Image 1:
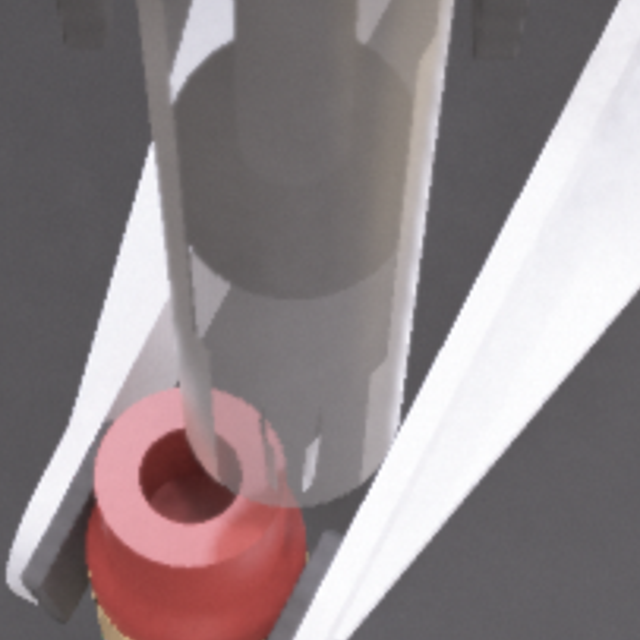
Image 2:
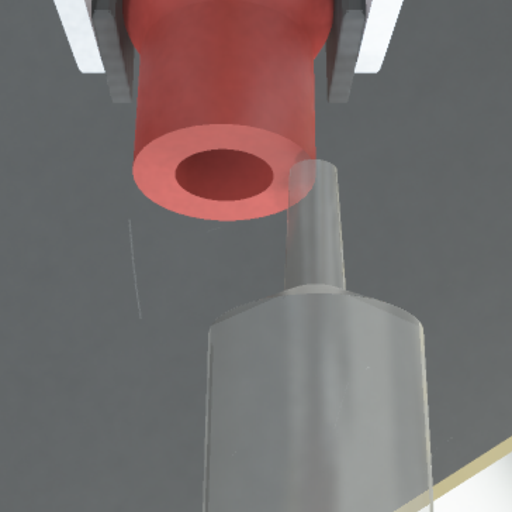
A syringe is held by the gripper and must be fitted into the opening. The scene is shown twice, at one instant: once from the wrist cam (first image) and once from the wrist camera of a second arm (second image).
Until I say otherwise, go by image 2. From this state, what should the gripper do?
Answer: Move the syringe 6.6 mm to the left and 2.9 mm further from the camera. Then push it straight in.
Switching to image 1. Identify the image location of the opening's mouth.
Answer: (190, 475)
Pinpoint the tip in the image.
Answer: (290, 472)
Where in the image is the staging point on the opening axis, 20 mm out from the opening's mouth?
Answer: (181, 367)
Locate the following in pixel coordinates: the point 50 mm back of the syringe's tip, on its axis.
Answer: (293, 137)
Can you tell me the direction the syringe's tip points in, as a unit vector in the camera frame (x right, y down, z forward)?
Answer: [0.00, 0.34, 0.94]
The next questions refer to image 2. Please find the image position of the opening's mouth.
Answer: (224, 176)
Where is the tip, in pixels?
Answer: (313, 171)
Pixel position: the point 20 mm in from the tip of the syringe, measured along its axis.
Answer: (316, 438)
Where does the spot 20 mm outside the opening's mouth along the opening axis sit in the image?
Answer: (218, 428)
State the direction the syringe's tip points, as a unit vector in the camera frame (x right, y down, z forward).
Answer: [0.02, -0.92, 0.40]
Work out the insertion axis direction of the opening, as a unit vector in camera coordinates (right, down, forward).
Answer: [0.01, -0.91, 0.41]
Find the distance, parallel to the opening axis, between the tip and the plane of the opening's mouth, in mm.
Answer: 1.4 mm
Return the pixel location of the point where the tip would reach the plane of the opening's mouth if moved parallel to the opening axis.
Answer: (312, 155)
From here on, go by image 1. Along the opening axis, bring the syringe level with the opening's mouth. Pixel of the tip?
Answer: (290, 479)
